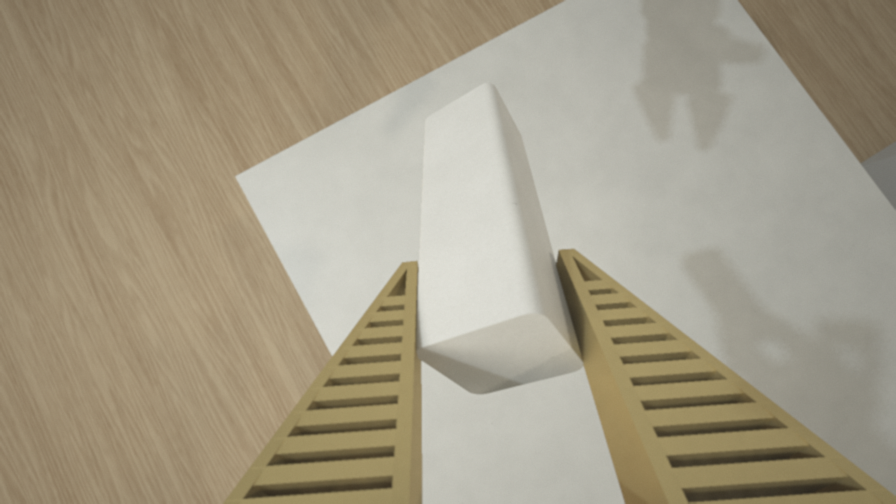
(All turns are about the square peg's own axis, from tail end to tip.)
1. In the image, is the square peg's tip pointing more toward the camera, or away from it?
Away

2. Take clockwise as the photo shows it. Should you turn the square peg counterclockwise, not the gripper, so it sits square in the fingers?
No

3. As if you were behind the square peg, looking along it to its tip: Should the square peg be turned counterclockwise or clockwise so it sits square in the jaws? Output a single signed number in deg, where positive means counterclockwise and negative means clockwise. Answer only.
-28
